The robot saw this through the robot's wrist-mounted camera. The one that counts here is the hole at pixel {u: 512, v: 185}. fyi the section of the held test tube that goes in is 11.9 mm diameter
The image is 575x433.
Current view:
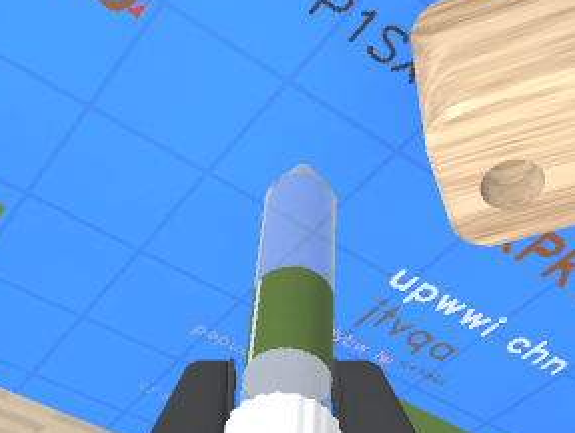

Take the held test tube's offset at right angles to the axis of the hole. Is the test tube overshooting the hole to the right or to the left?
left
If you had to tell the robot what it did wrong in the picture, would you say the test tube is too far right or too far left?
I'd say it's too far left.
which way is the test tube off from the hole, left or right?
left
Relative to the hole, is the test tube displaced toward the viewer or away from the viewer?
Toward the viewer
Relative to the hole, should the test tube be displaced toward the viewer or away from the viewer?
Away from the viewer
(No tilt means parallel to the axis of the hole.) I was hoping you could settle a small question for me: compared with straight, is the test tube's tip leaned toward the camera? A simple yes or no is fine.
No
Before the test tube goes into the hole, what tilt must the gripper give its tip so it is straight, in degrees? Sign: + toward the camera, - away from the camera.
+10°
